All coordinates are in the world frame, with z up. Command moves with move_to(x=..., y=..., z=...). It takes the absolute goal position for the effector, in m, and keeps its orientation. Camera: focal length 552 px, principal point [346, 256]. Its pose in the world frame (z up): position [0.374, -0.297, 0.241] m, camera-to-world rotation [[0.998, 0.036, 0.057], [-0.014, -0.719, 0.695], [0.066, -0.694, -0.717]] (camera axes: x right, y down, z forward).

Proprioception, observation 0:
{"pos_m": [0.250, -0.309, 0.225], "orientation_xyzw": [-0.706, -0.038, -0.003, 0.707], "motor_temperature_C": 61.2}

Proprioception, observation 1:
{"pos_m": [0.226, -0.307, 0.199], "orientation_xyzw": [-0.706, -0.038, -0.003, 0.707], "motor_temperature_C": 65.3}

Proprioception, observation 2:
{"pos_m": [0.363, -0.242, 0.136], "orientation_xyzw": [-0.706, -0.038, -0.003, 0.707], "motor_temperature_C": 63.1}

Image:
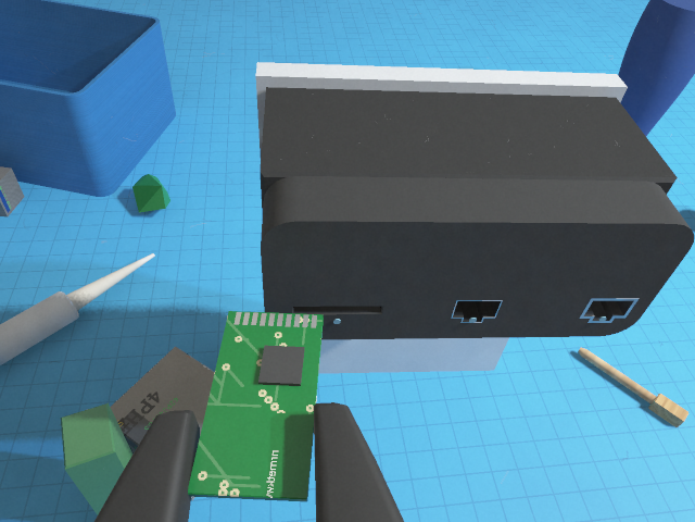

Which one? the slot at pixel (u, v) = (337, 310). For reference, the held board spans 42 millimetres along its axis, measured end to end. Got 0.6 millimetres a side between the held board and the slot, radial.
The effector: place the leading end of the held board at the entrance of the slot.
move_to(x=0.378, y=-0.231, z=0.125)
